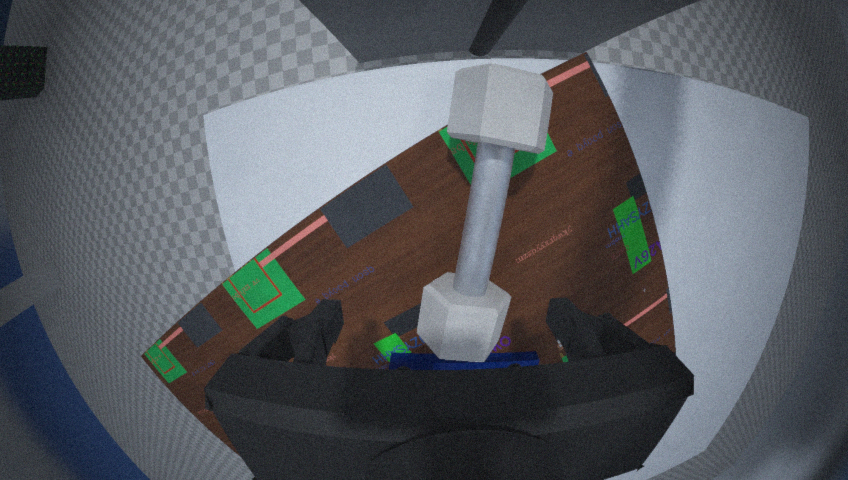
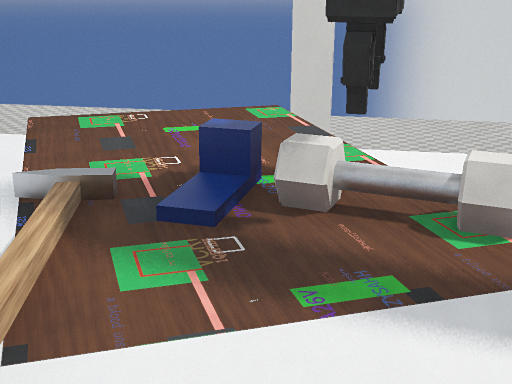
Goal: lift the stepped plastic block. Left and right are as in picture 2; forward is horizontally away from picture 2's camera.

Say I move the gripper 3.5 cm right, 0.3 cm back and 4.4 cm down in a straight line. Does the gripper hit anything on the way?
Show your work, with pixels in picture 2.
Path of the gripper's tip: (364, 99) to (403, 152)
Height above the table: 8.8 cm to 4.4 cm
Nothing is in the way.
Answer: No.
